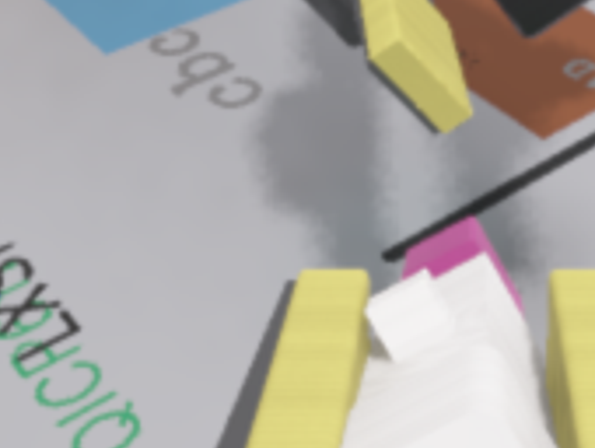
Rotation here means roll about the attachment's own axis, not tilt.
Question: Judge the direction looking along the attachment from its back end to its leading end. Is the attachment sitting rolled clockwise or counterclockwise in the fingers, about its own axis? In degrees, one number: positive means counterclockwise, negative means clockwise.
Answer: 29.0
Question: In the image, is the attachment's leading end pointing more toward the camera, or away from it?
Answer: Away
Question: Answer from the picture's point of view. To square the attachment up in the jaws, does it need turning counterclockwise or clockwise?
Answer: Clockwise
